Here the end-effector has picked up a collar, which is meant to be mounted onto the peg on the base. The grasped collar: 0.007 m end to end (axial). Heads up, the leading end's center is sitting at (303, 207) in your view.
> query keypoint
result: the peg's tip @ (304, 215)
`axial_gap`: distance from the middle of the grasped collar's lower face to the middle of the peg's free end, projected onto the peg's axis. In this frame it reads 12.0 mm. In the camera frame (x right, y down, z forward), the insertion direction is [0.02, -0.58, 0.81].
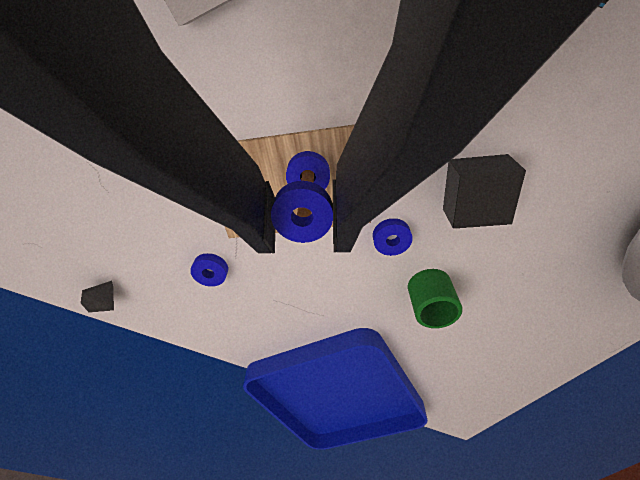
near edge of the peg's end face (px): (304, 209)
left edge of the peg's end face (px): (297, 214)
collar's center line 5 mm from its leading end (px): (302, 214)
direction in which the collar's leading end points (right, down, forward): [0.02, -0.56, 0.83]
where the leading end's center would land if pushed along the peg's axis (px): (304, 192)
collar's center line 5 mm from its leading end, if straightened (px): (302, 214)
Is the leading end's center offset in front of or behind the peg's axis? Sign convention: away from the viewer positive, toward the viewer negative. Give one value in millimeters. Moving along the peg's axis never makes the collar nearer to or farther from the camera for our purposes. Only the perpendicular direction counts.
-10.7
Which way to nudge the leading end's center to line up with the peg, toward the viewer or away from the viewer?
away
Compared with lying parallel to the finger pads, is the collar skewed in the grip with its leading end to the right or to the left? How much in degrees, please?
0 degrees
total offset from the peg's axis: 10.7 mm
